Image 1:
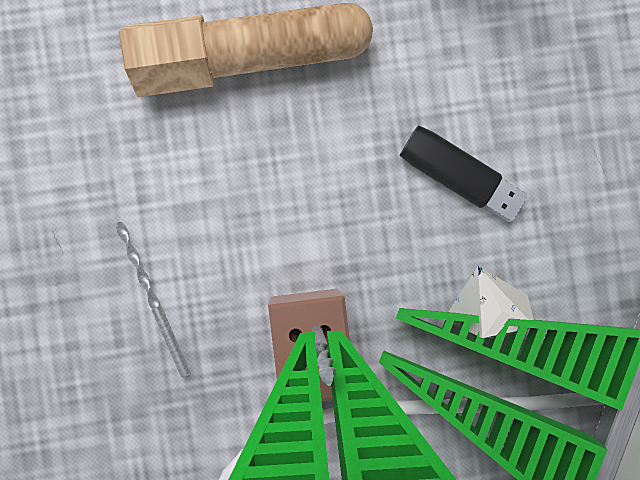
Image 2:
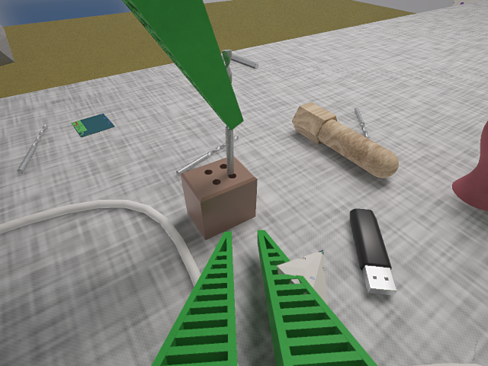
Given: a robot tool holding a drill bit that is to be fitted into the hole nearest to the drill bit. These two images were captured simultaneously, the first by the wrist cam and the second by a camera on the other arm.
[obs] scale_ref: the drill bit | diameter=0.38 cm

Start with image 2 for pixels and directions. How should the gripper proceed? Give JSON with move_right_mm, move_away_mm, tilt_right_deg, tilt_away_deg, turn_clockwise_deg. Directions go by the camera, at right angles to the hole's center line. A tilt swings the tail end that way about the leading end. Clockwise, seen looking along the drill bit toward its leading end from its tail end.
{"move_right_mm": 0.8, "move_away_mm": -2.4, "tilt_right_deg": 0, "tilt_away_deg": 0, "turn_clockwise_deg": 0}
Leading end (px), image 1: (316, 331)
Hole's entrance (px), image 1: (324, 331)
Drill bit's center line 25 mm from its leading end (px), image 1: (320, 345)
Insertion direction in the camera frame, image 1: [-0.05, 0.01, 1.00]
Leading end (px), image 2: (230, 172)
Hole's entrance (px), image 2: (232, 175)
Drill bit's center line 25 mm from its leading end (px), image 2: (229, 132)
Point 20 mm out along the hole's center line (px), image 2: (231, 144)
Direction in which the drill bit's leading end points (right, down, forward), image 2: [-0.01, 0.75, 0.67]
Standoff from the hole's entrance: 0 mm
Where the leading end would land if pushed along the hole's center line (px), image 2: (230, 173)
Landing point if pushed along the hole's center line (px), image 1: (316, 331)
